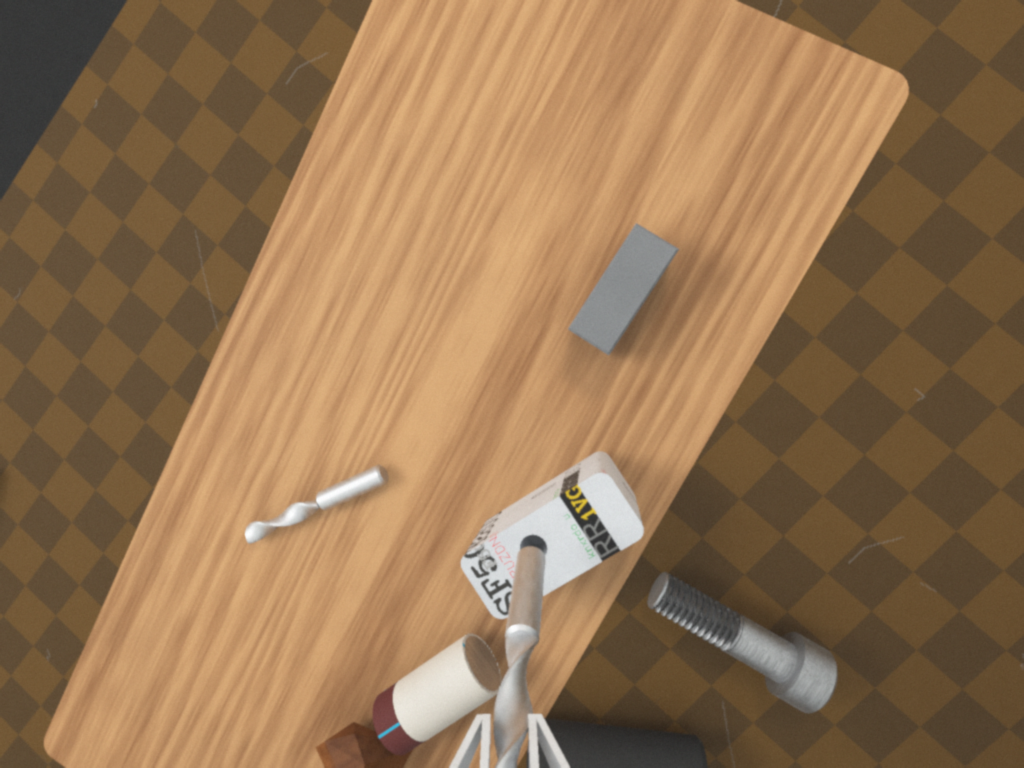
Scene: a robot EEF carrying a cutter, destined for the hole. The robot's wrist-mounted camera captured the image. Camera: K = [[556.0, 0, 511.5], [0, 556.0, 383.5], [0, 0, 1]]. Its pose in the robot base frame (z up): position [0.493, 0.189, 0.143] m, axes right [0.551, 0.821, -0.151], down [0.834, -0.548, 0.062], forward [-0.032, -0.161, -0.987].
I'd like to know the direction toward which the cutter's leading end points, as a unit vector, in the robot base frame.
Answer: [-0.30, 0.16, -0.94]

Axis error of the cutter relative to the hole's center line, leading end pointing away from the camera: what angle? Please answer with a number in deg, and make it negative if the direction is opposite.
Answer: -19

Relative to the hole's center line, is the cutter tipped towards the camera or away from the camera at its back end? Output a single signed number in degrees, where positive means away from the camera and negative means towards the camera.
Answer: 19

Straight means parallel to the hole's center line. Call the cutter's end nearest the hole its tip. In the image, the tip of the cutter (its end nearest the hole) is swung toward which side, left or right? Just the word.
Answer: left

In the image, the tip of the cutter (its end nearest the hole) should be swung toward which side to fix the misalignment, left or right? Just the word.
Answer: right

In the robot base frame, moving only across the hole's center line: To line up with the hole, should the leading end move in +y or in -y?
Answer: -y

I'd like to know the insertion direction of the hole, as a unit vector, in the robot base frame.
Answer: [0.00, 0.00, -1.00]

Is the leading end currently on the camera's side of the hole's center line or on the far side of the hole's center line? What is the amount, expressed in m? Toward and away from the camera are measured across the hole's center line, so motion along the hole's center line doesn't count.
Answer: Camera's side, 0.0058 m

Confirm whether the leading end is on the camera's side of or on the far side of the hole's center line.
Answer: Camera's side

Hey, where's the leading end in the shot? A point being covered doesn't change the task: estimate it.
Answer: (531, 556)

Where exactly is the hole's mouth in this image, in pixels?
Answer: (533, 548)

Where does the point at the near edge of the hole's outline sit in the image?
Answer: (537, 535)

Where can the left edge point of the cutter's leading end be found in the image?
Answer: (520, 553)

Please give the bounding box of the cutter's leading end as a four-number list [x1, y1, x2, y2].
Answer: [520, 546, 542, 565]

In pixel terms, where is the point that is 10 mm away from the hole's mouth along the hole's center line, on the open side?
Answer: (530, 558)

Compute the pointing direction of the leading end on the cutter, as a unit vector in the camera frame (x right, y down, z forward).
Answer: [0.11, -0.40, 0.91]

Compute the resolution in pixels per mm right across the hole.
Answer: 2.8

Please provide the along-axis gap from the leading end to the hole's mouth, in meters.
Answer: 0.0219 m

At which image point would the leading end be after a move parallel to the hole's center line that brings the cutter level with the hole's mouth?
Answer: (538, 533)

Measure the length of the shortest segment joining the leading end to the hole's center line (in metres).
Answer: 0.0058 m
